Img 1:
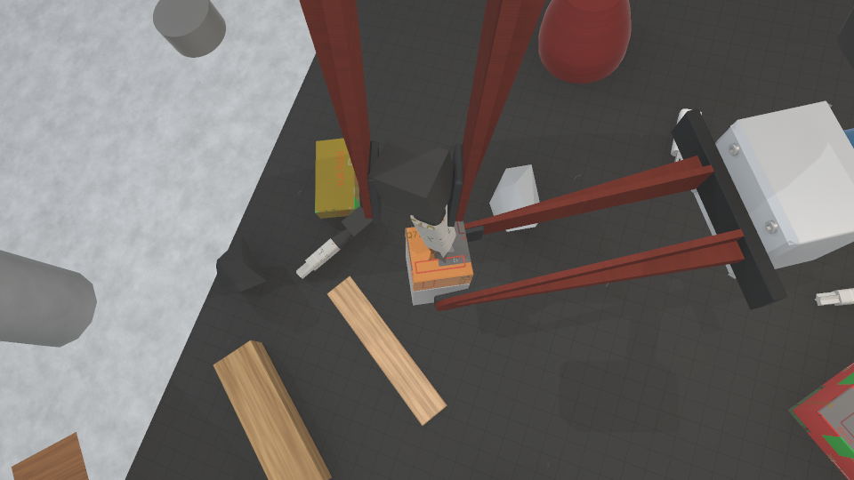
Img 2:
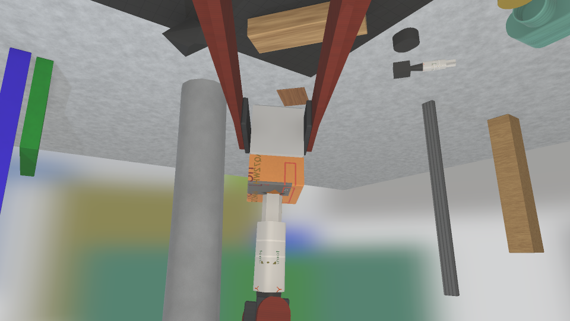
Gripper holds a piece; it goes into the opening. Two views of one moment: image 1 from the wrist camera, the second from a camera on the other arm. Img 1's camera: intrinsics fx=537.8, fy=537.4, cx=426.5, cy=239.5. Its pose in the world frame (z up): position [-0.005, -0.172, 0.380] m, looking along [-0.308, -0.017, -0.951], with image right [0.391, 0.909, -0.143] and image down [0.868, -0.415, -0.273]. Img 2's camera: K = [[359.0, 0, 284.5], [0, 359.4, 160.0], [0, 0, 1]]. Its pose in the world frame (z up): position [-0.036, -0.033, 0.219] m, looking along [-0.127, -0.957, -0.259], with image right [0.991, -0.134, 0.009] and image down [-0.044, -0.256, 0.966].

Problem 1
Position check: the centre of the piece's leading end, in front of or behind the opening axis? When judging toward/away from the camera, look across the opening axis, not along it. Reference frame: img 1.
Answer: Behind
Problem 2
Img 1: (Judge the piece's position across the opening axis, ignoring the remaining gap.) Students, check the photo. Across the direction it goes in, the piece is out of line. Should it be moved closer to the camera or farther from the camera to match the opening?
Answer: Closer
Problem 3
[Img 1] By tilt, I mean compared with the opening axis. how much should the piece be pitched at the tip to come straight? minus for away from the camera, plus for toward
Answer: +3.8°
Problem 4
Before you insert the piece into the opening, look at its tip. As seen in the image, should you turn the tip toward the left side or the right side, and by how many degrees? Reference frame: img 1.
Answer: The left side, 10.3 degrees
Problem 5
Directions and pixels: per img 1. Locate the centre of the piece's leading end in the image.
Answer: [444, 247]
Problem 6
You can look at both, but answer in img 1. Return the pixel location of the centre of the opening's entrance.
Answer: [439, 250]
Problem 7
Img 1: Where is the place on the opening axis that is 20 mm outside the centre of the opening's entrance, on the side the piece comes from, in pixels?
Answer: [442, 230]
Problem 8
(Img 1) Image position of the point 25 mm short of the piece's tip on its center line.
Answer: [434, 224]
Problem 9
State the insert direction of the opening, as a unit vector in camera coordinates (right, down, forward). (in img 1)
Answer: [-0.03, 0.35, 0.94]
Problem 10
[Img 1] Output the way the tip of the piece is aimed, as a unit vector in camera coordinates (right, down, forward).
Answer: [0.16, 0.31, 0.94]
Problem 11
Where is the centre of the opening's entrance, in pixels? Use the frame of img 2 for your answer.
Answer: [273, 194]
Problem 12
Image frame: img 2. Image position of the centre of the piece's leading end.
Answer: [272, 194]
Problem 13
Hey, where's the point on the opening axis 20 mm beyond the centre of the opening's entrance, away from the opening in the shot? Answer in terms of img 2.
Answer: [272, 244]
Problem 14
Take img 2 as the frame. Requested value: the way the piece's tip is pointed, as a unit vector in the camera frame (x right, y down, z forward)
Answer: [0.03, -0.97, 0.26]
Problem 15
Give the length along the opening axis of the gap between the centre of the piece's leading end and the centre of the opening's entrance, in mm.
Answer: 0.9
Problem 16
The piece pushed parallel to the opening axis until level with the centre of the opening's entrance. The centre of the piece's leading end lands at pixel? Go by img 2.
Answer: [272, 192]
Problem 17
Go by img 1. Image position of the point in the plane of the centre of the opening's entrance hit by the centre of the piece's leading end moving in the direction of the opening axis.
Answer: [444, 248]
